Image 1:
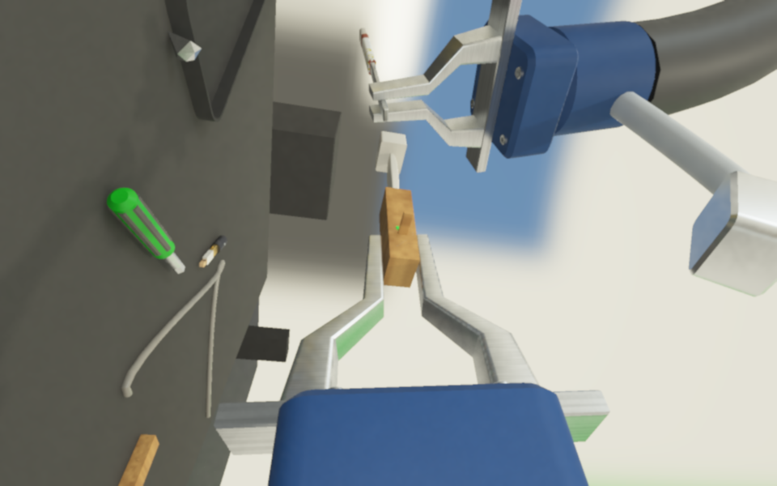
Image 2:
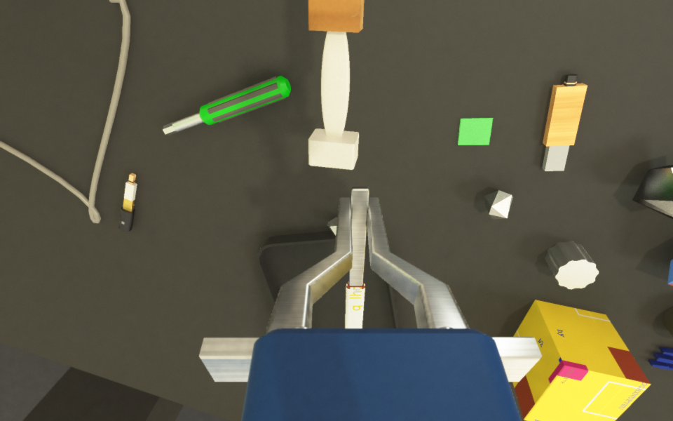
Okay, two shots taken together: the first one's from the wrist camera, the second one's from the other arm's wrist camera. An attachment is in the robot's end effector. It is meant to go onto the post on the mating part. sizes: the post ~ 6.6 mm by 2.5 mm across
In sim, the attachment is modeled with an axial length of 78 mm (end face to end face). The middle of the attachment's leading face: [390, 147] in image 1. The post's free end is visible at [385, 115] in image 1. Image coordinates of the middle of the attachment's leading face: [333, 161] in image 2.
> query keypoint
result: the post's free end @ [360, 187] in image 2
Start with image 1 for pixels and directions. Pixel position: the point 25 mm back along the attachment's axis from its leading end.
[392, 178]
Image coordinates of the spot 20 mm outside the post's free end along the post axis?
[392, 138]
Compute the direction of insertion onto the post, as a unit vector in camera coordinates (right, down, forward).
[-0.14, -0.70, 0.70]
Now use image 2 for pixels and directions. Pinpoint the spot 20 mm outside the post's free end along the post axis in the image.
[362, 138]
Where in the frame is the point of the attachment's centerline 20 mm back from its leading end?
[334, 103]
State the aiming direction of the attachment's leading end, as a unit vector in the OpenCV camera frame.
[-0.02, 0.84, 0.54]
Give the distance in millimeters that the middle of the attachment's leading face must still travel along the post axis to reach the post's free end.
11.5 mm
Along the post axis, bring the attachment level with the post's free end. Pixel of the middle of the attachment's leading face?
[333, 188]
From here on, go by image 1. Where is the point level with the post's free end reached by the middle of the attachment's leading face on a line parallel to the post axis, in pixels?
[386, 134]
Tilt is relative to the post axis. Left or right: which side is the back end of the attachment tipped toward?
Left
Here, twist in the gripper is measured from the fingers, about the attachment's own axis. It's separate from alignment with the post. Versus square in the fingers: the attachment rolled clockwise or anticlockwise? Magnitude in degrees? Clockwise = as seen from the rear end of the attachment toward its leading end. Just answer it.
10.4 degrees clockwise
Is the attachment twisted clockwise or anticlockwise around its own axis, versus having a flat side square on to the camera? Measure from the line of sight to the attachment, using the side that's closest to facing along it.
clockwise
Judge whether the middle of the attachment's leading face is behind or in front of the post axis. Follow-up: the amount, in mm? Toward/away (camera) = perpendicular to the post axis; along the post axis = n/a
9.6 mm behind
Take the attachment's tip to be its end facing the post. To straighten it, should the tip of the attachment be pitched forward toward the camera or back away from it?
The tip should be pitched forward toward the camera.
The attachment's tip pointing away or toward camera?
away
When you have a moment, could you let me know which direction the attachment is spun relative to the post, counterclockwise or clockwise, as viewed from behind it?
Clockwise
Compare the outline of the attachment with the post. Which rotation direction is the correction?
Counterclockwise
